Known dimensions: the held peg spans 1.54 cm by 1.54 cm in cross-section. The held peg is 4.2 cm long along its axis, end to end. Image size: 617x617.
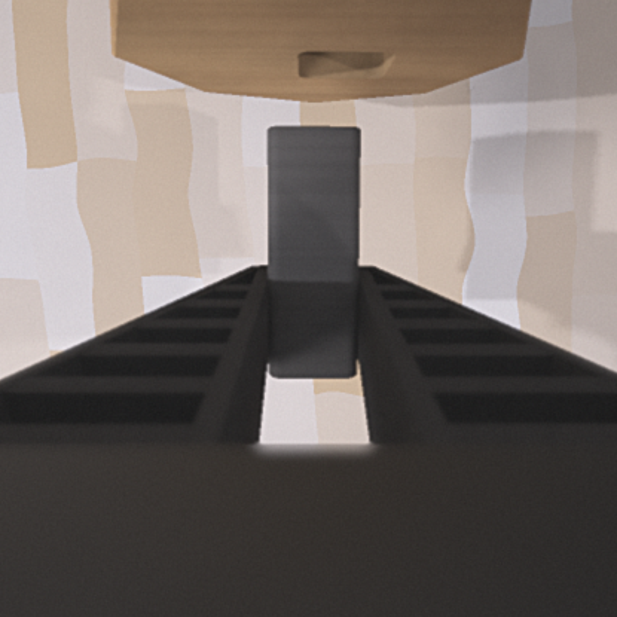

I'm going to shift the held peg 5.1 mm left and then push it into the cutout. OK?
No. That move goes the wrong way. Move the held peg 5.1 mm right. Then push it straight in.

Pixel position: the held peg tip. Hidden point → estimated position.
[313, 133]

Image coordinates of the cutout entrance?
[343, 66]

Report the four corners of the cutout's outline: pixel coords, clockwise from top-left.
[297, 51], [398, 51], [381, 79], [298, 78]

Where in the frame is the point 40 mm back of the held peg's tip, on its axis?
[312, 355]

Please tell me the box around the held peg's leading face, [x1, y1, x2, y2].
[268, 125, 360, 139]

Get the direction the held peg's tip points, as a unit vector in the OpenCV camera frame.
[0.00, -0.99, -0.11]

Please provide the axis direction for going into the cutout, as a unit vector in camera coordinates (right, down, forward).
[0.00, -0.99, -0.11]

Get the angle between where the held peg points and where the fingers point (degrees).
75°

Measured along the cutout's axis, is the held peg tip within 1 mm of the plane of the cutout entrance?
no

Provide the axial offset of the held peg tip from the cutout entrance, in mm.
11.0 mm

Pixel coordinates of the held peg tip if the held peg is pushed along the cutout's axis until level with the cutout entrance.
[313, 67]

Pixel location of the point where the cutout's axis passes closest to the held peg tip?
[343, 132]

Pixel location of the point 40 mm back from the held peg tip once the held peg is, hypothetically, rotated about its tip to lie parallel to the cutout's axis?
[312, 355]
